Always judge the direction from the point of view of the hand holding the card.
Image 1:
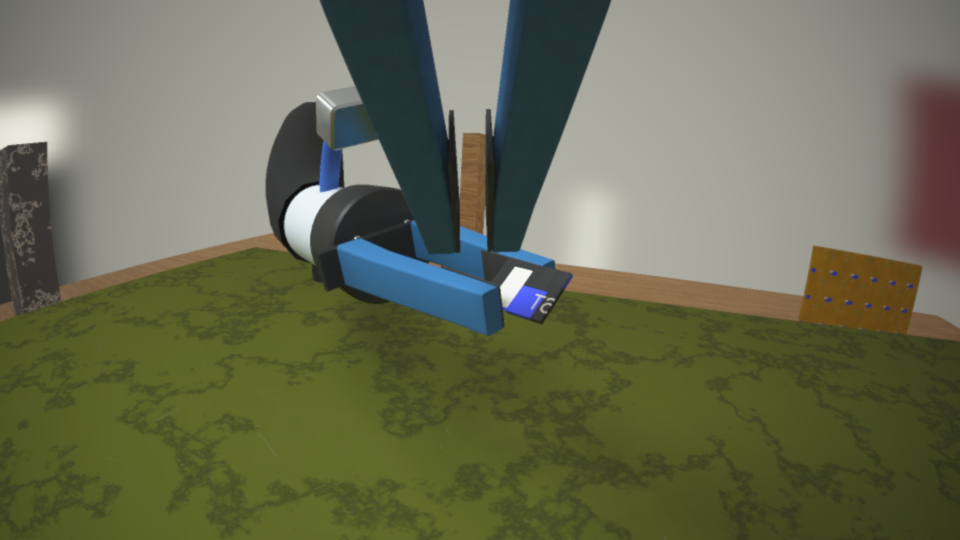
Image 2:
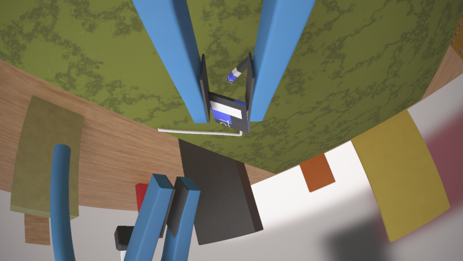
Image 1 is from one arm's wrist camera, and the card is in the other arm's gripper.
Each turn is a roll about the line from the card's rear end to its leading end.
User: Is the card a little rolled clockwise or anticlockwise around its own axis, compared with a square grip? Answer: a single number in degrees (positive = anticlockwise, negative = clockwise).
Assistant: -26.6
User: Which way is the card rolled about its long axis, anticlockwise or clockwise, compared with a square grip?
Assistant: clockwise
